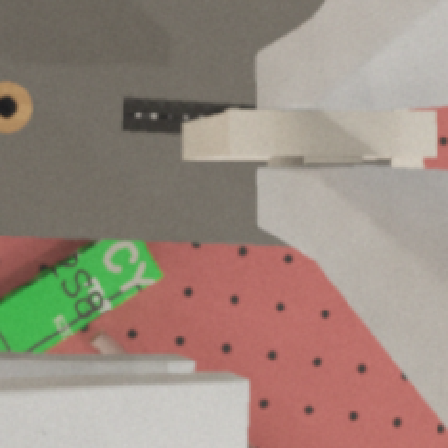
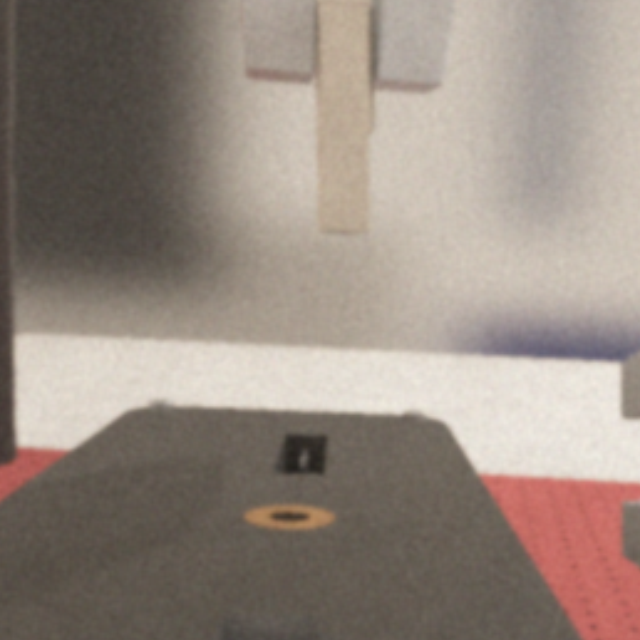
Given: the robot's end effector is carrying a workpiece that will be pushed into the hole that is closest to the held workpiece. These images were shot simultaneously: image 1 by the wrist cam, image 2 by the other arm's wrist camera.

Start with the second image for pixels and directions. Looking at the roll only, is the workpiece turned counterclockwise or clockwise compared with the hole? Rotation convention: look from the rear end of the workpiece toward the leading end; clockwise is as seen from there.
Counterclockwise
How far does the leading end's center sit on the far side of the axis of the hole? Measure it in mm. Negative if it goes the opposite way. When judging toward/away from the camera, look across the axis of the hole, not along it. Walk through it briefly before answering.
The second image: leading end at [341, 233], hole at [303, 452]
The first image: leading end at [266, 142], hole at [196, 118]
Let g be the gap along the axis, d the offset away from the second image's camera, and s the offset to the right in the second image
s ≈ 4.2 mm
In the second image it looks 29.0 mm out along the axis: 0.98 g + 0.19 d = 29.0
In the first image it looks 10.6 mm out along the axis: 0.28 g + 0.96 d - 0.1 s = 10.6
Solving: g = 29.0 mm, d = 3.0 mm
=> 3.0
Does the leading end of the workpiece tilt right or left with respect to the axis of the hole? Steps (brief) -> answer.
Leading end at [341, 233]
20 mm back along its center line: [339, 73]
If it were straight, that would be at [347, 74]
The difference has a component of 7.5 px left
At about 7.89 px/mm, that's 7.5 / 7.89 = 1.0 mm
Its rear end leans asin(1.0 / 20) = 3° that way, so its leading end points right
=> Right
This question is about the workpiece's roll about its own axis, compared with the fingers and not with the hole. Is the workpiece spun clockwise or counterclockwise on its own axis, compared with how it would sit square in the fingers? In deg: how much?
Clockwise, 1°
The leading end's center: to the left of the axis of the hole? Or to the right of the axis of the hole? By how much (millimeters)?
Right, 4.2 mm
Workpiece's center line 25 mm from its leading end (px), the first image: [326, 134]
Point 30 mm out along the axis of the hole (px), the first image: [250, 114]
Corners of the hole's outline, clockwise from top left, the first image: [123, 96], [268, 105], [267, 138], [121, 130]
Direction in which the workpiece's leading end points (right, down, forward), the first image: [-0.16, 0.05, 0.99]
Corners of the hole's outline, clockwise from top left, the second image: [285, 434], [327, 435], [324, 474], [273, 473]
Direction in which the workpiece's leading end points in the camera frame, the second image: [-0.01, 0.98, 0.21]
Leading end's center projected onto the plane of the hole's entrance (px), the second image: [334, 449]
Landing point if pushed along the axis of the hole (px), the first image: [211, 141]
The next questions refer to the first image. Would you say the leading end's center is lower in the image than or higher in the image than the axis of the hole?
Lower
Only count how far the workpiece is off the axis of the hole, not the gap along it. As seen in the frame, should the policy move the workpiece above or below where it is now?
Above
